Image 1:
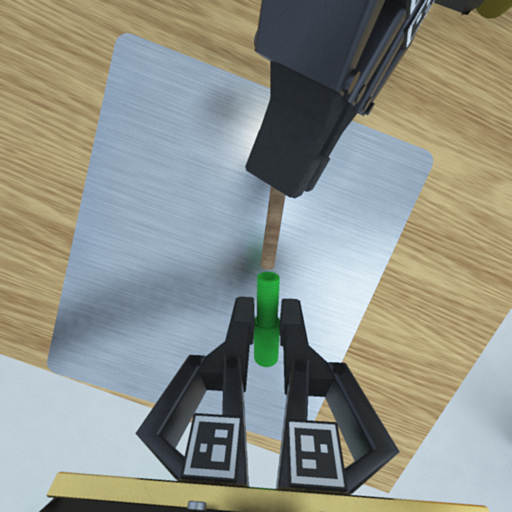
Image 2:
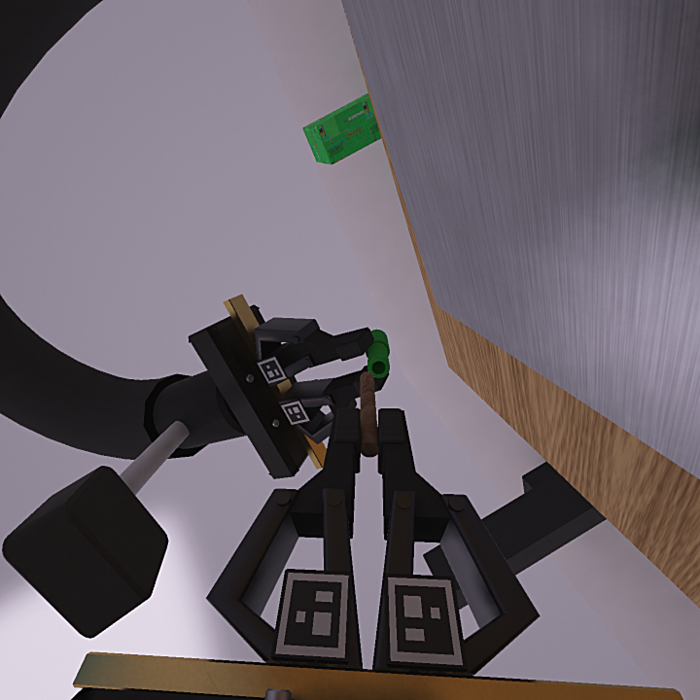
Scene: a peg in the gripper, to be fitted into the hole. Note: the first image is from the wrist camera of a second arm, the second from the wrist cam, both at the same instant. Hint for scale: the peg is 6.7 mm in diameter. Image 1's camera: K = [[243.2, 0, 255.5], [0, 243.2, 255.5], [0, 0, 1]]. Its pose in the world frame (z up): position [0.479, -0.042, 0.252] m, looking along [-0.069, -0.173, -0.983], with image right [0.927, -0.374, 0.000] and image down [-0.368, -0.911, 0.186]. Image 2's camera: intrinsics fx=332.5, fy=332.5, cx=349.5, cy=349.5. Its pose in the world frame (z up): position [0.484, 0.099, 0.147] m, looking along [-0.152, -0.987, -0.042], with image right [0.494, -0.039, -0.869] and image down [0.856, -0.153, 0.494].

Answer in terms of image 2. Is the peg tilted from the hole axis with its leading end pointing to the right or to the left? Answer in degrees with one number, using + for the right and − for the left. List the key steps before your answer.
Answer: Leading end at (367, 377)
50 mm back along its center line: (369, 441)
If it were straight, that would be at (365, 429)
The difference has a component of 3.3 px to the right
At about 2.77 px/mm, that's 3.3 / 2.77 = 1.2 mm
Its tail end leans asin(1.2 / 50) = 1° that way, so its leading end points to the left
Answer: -1
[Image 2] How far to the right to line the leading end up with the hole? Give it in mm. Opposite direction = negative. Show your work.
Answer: Leading end at (367, 377), hole at (378, 367)
Gap along the axis ≈ 9.1 mm
Pushed straight in, it lands at (367, 371)
Its miss has a component of 11.6 px to the left
Scale that way ≈ 1.9 px/mm
Offset = 11.6 / 1.9 = 6.1 mm
Answer: 6.1
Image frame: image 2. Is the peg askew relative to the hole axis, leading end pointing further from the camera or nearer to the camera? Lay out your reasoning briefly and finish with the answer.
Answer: If it were straight, the peg would be seen about 22° from end-on
It's seen about 28° from end-on
Its tail end leans 28 - 22 = 6° further from the camera, so its leading end points nearer to the camera
Answer: nearer
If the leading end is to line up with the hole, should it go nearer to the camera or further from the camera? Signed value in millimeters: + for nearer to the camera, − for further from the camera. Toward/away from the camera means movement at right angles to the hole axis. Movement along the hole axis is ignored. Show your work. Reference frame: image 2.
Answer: Image 2: leading end at (367, 377), hole at (378, 367)
Image 1: leading end at (267, 266), hole at (268, 276)
Let g be the gap along the axis, d the offset away from image 2's camera, and s the offset to the right in image 2
s ≈ -6.1 mm
In image 2 it looks 4.5 mm out along the axis: 0.34 g + 0.94 d + 0.05 s = 4.5
In image 1 it looks 4.9 mm out along the axis: 0.87 g - 0.19 d + 0.45 s = 4.9
Solving: g = 9.2 mm, d = 1.8 mm
Answer: 1.8
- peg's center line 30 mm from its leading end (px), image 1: (276, 203)
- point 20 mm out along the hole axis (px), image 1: (269, 240)
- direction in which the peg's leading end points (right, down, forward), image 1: [-0.11, 0.90, 0.43]
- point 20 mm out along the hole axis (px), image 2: (379, 382)
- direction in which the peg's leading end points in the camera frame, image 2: [0.03, -0.39, 0.92]
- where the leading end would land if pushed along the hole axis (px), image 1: (266, 282)
